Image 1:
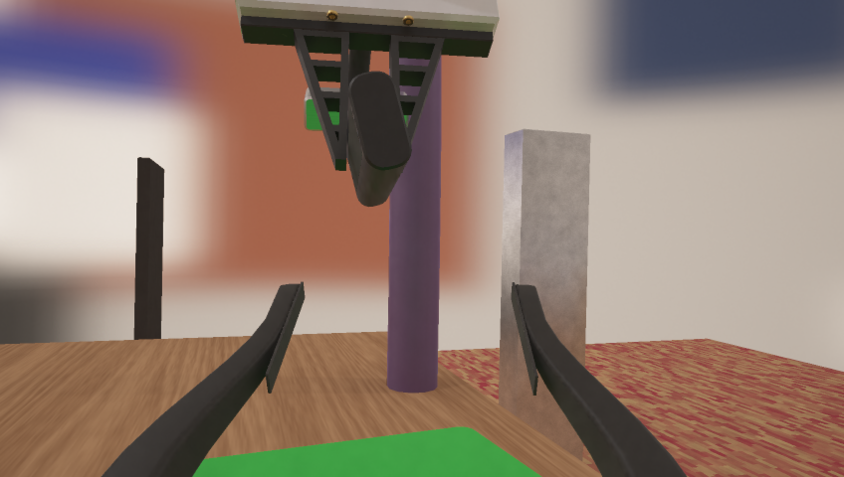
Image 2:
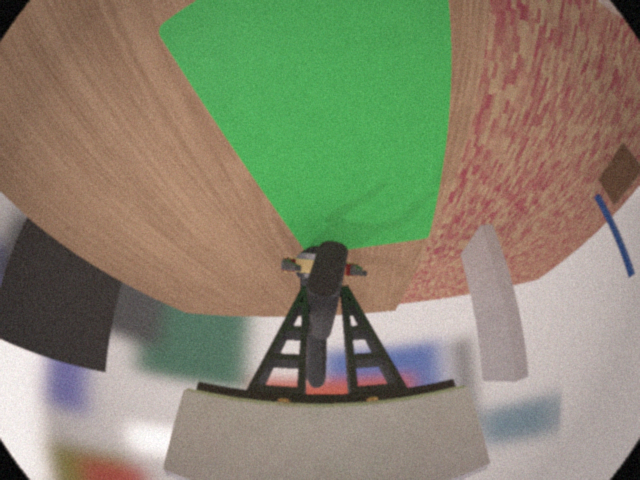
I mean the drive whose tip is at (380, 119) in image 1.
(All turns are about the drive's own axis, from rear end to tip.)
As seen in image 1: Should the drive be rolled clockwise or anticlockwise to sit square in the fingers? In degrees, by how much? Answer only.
Clockwise, 15°
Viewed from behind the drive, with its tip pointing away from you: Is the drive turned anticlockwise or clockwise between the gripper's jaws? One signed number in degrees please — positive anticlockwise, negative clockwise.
-15
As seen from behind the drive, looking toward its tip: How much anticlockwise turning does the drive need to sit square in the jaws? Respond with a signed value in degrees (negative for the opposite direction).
+15
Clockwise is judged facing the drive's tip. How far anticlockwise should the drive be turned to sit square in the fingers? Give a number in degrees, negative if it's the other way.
-15
